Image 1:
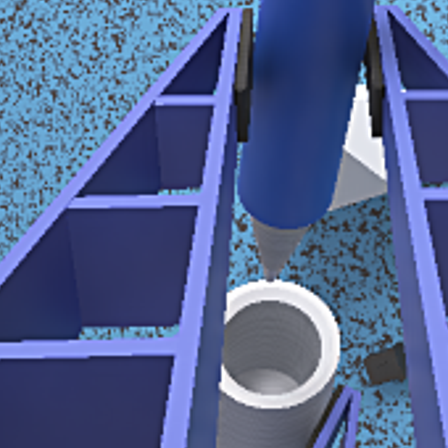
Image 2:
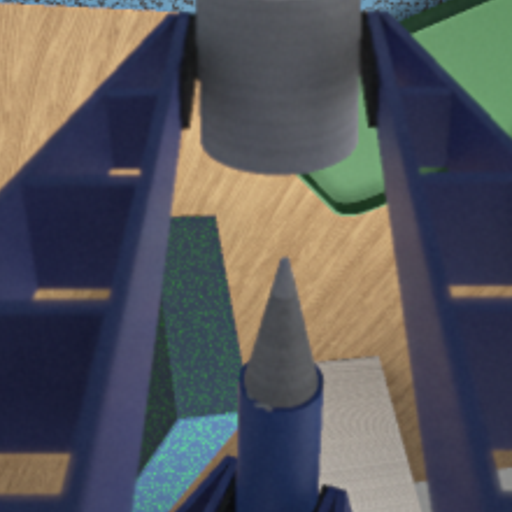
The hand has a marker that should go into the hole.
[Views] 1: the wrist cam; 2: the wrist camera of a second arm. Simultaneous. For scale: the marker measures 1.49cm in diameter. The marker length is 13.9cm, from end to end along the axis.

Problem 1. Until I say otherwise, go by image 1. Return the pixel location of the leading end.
(270, 279)
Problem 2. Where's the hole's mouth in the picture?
(271, 341)
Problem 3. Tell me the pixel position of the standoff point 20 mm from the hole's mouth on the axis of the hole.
(278, 278)
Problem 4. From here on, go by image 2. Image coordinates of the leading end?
(284, 259)
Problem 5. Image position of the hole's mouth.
(279, 136)
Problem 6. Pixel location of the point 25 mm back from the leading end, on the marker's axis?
(281, 383)
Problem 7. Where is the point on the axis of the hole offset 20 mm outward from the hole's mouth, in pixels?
(279, 245)
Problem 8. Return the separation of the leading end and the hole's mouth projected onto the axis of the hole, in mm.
21
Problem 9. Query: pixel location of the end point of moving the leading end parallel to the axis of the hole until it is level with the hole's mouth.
(284, 141)
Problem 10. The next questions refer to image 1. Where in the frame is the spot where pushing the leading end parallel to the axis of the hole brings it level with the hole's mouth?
(262, 347)
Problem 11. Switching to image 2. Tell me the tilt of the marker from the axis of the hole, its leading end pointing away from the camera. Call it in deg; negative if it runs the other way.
-1
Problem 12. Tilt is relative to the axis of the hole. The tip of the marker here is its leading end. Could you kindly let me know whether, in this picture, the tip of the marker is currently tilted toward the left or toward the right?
The tip is tilted toward the right.
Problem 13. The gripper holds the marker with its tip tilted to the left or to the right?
The tip is tilted to the right.
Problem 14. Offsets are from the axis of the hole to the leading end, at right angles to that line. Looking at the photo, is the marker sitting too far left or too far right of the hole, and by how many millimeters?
Too far right, 1 mm
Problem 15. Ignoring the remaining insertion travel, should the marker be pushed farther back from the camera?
Yes.
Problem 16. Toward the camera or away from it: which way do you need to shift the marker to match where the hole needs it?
Away
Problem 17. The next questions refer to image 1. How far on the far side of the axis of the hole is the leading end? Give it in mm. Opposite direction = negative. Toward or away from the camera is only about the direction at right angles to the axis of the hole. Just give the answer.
-1
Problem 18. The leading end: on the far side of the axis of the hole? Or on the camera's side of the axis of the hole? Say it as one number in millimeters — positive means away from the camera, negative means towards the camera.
-1
